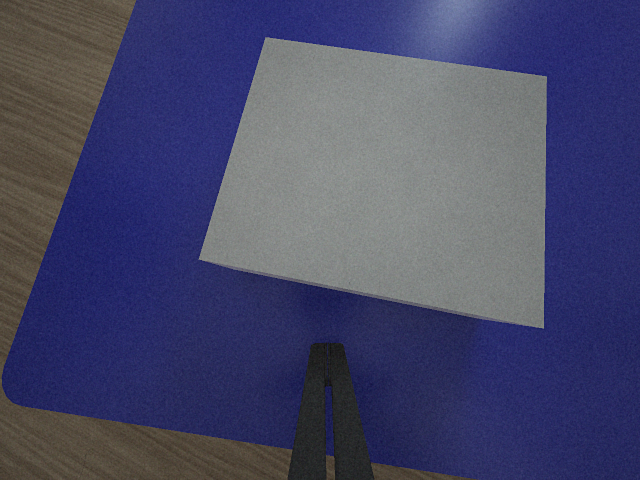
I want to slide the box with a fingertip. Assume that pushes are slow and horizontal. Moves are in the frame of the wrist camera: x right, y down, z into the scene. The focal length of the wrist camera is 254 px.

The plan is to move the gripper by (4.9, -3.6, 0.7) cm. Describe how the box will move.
It slides, and turns counterclockwise by about 15° (seen from above).

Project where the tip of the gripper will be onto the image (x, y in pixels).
(428, 264)

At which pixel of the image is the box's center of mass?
(375, 181)

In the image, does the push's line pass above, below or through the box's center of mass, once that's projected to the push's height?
Below it

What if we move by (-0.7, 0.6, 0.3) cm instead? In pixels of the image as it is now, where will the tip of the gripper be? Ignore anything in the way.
(312, 356)

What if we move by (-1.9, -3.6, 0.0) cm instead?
(285, 266)
